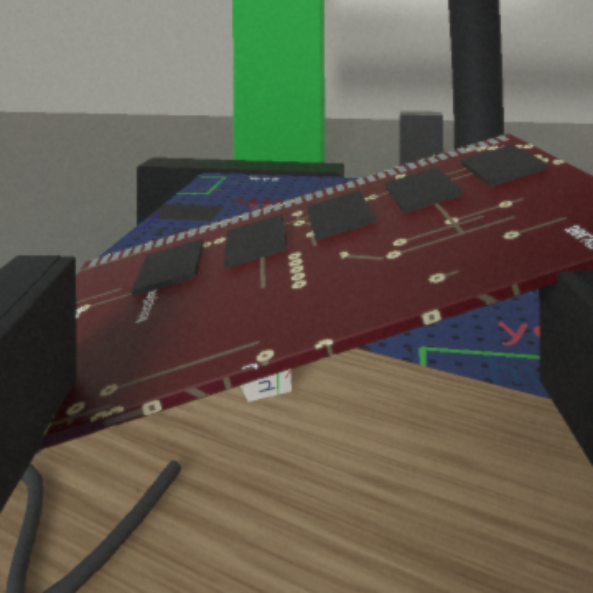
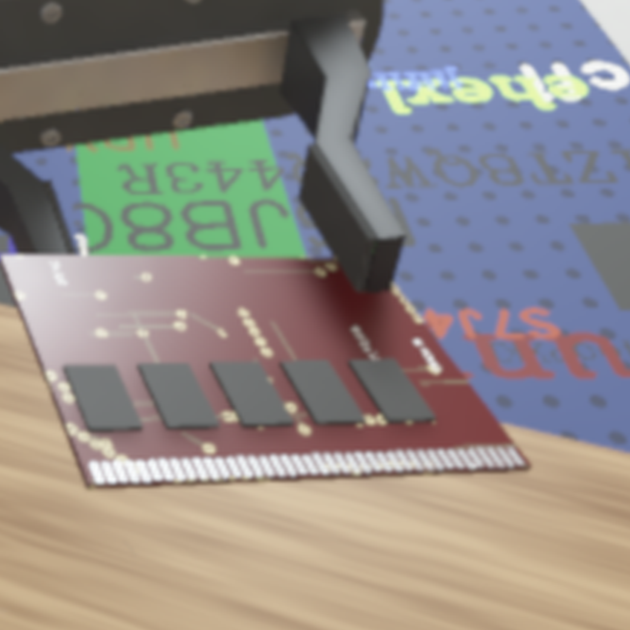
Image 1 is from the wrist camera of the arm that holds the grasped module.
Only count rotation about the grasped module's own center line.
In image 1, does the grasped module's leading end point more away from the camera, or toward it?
Away
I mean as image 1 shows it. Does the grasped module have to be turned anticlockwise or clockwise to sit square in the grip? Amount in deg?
Clockwise, 15 degrees
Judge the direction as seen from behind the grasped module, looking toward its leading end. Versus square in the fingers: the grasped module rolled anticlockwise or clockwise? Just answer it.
Anticlockwise
